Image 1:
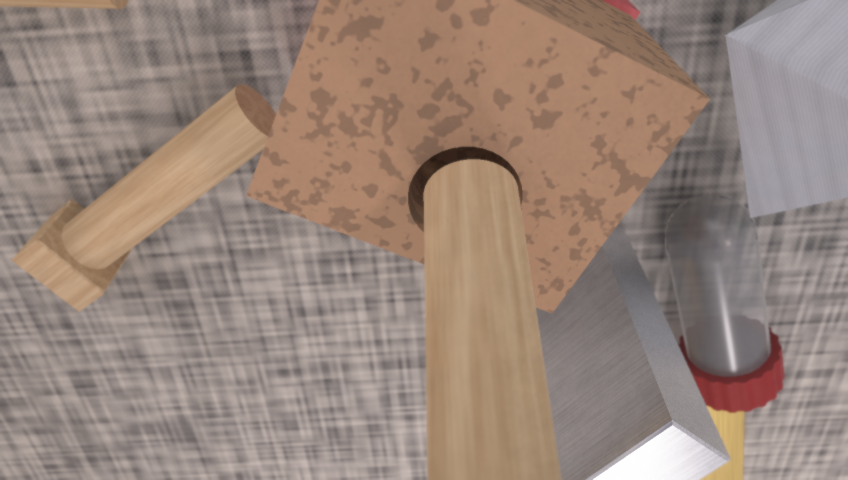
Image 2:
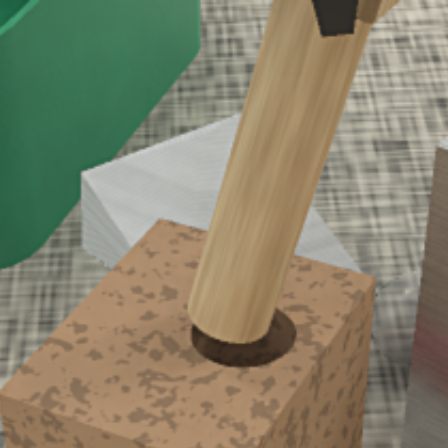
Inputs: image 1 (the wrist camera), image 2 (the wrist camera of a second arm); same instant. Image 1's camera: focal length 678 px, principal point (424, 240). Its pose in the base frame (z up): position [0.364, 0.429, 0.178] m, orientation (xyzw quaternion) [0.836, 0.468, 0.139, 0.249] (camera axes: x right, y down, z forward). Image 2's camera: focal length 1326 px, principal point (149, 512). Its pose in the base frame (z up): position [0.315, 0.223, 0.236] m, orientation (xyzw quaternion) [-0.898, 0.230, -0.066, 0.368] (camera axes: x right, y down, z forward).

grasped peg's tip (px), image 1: (470, 195)
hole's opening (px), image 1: (465, 198)
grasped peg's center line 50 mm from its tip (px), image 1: (492, 469)
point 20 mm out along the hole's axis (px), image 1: (471, 261)
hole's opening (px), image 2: (243, 333)
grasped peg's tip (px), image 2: (228, 315)
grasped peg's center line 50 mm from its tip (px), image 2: (299, 86)
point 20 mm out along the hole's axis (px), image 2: (243, 249)
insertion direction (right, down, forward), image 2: [0.05, 0.69, 0.72]
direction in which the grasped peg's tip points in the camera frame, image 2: [-0.20, 0.67, 0.71]
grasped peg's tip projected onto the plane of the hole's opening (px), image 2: (228, 331)
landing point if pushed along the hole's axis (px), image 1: (469, 184)
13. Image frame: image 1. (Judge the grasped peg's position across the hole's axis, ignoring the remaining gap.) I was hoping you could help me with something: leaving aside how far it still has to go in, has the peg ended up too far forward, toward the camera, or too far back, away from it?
forward
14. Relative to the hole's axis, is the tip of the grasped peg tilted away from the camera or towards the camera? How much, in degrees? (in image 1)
towards, 14 degrees
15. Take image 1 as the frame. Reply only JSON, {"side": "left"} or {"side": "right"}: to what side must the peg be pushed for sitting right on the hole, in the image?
{"side": "left"}
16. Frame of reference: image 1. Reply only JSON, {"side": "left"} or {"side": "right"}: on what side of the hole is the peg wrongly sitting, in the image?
{"side": "right"}
